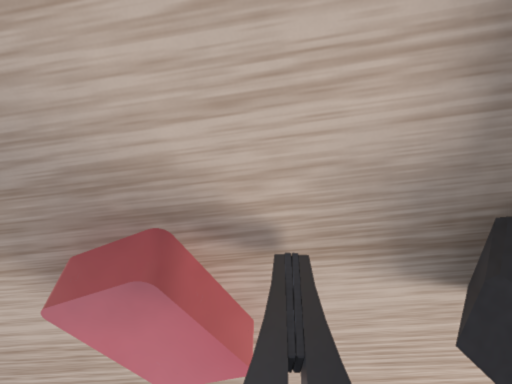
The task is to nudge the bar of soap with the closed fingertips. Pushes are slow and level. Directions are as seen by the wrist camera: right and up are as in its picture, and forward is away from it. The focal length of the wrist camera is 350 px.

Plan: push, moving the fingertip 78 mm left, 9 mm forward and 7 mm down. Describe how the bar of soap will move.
It slides, and turns counterclockwise by about 45° (seen from above).
